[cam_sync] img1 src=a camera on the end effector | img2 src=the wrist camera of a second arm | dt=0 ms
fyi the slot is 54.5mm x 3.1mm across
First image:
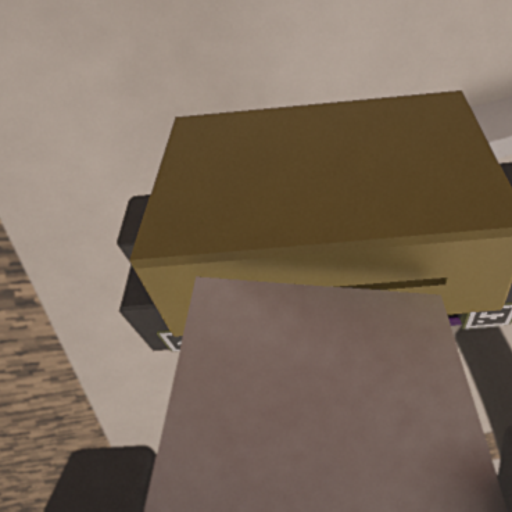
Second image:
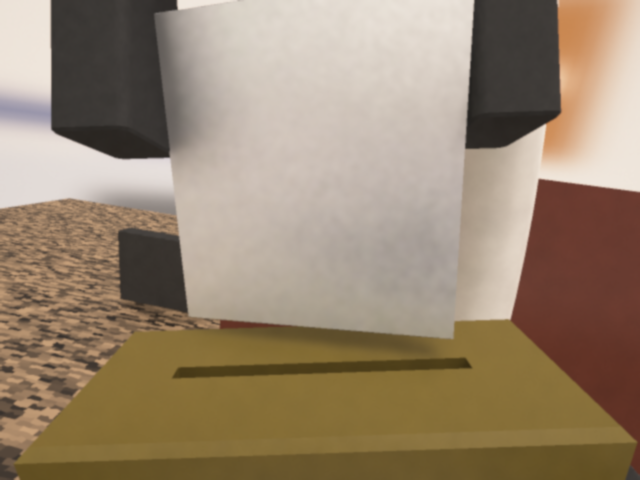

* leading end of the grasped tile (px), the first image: [321, 289]
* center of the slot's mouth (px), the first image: [331, 290]
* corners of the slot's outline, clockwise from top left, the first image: [216, 296], [447, 277], [446, 284], [219, 303]
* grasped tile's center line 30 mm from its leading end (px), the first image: [329, 430]
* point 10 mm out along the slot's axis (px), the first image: [334, 328]
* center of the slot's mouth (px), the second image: [322, 367]
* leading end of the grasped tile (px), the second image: [310, 324]
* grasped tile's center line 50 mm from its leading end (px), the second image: [300, 55]
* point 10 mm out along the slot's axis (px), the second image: [320, 320]
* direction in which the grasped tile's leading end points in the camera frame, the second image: [0.03, 0.98, 0.21]
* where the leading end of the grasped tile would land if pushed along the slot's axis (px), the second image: [311, 343]
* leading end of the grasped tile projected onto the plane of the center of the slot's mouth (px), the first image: [320, 272]
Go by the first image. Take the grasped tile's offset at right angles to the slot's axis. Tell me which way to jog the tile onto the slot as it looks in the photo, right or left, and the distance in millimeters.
Right, 2 millimeters
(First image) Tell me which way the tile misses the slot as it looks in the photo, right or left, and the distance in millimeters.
Left, 2 millimeters
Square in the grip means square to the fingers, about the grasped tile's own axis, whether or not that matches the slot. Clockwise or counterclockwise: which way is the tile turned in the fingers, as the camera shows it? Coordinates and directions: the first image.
clockwise
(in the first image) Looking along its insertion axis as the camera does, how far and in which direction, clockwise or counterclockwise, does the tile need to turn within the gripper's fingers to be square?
It needs to turn 11° counterclockwise in the fingers.
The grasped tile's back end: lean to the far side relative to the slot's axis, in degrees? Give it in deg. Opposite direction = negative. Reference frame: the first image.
-5
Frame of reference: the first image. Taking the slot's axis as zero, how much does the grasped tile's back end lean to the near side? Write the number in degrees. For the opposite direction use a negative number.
5
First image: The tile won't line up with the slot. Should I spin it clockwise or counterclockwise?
Spin it 14° counterclockwise.
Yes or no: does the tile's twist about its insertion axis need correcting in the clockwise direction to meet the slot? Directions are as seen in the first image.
No
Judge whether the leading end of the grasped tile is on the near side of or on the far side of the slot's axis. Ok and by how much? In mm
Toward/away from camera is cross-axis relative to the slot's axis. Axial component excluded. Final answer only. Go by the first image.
near side, 7 mm
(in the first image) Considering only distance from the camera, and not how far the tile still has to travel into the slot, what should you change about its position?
Move it farther from the camera
